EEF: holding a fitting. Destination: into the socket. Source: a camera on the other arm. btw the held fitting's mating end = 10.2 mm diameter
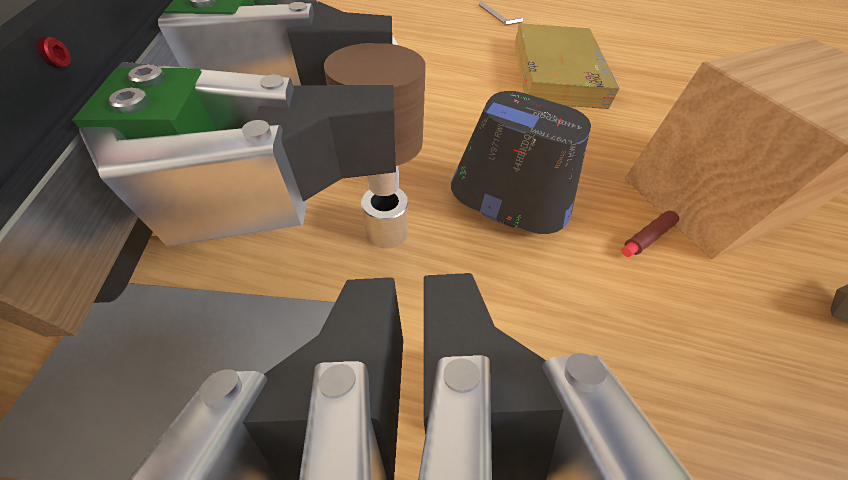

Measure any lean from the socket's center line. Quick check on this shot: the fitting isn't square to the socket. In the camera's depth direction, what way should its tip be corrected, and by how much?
Away from the camera, 3°
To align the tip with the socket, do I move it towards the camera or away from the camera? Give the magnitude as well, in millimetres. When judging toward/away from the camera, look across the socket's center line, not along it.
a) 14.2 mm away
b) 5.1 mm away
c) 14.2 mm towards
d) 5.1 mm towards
a
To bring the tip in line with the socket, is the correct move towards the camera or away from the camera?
Away
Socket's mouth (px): [384, 200]
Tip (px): [383, 186]
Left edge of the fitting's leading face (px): [369, 187]
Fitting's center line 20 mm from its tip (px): [380, 134]
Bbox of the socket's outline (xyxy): [370, 190, 398, 211]
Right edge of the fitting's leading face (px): [398, 185]
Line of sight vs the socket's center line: 43 degrees
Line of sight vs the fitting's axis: 48 degrees
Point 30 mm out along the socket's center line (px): [380, 140]
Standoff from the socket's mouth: 22.4 mm
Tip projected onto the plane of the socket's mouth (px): [387, 227]
